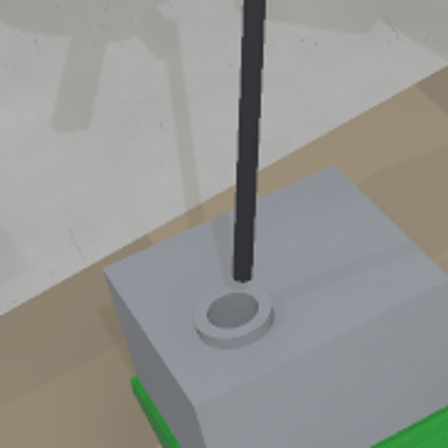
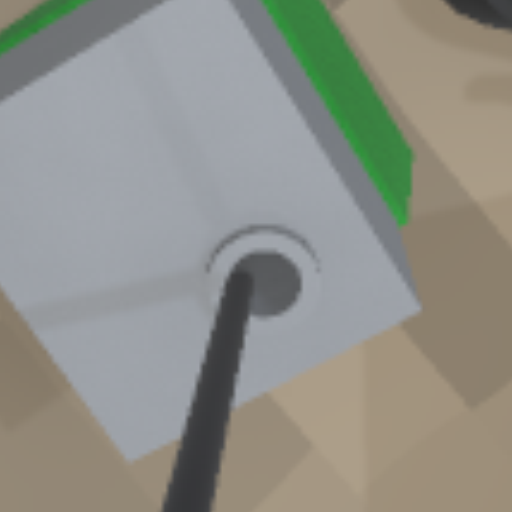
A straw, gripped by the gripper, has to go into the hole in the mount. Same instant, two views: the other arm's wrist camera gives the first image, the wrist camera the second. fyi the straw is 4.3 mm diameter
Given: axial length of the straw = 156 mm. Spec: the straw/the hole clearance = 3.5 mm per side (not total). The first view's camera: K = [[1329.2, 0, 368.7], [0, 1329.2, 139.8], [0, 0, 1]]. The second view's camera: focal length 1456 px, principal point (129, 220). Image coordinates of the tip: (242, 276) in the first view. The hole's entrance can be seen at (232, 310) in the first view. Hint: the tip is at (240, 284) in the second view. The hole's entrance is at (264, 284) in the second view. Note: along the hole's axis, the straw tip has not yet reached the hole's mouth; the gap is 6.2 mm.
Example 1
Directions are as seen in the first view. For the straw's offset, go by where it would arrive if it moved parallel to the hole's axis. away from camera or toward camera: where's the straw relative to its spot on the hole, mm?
away from camera, 2.9 mm
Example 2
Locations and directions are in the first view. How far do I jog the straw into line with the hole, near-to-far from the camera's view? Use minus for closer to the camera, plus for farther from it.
-2.9 mm
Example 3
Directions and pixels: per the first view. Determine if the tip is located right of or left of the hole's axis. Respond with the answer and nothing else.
right
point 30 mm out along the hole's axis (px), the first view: (204, 202)
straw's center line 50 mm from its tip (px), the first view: (251, 74)
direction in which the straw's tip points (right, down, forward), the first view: [-0.09, 0.84, 0.53]
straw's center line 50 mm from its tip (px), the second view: (217, 379)
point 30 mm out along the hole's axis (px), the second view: (270, 379)
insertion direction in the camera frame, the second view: [0.06, -0.38, 0.92]
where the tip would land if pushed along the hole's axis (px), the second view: (239, 266)
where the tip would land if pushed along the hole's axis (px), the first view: (247, 297)
